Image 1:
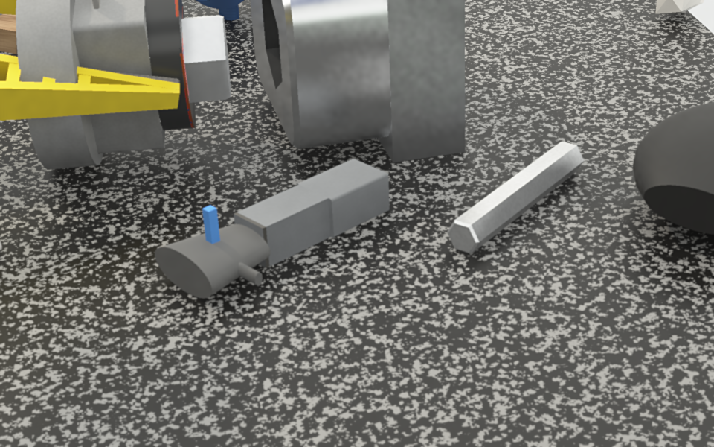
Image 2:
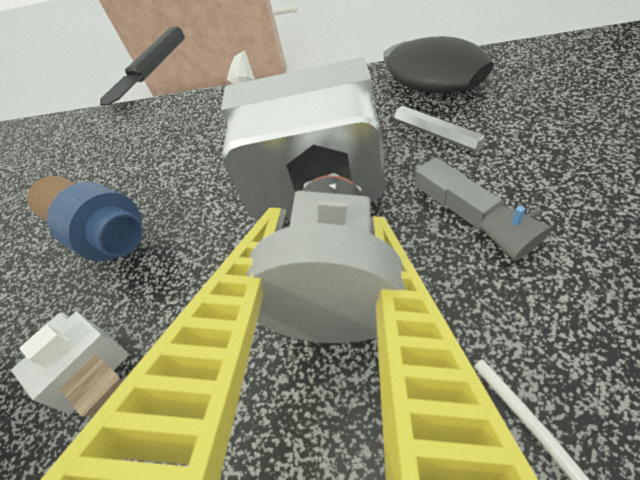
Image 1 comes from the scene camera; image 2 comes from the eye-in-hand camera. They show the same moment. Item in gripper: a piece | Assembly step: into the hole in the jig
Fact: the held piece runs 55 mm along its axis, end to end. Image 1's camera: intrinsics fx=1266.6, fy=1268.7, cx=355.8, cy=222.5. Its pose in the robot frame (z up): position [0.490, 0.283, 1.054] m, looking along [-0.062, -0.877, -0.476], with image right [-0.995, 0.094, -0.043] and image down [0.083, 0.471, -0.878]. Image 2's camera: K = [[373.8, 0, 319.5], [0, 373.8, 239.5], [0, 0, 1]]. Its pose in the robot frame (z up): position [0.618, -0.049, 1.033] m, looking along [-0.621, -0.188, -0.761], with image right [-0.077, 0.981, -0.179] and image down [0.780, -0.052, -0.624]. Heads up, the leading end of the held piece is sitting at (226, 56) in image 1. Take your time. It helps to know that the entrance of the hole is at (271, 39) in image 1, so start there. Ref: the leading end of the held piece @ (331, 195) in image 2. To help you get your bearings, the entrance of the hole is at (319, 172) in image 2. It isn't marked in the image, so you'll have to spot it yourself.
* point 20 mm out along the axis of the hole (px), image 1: (205, 48)
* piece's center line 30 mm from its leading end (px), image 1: (125, 64)
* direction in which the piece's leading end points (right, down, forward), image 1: [0.99, -0.09, 0.06]
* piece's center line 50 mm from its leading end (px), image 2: (324, 295)
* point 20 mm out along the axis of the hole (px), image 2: (322, 203)
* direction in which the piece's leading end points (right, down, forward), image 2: [0.08, -0.78, 0.62]
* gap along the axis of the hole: 14 mm
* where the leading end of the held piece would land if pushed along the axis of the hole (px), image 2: (329, 174)
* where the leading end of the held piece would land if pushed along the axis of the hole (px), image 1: (274, 50)
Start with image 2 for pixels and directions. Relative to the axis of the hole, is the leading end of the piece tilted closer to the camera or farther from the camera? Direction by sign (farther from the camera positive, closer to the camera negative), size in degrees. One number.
-1.2
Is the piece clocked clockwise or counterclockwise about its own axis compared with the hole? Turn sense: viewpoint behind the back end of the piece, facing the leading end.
clockwise
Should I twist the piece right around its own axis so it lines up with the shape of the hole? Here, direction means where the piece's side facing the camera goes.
no
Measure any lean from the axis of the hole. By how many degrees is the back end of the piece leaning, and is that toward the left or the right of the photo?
8.2°, toward the left.
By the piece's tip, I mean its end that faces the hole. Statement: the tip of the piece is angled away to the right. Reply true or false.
true
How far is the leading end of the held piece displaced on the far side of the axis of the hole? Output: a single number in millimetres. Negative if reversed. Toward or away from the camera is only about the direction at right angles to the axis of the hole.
2
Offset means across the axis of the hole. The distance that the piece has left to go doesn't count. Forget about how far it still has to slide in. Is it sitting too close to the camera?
No
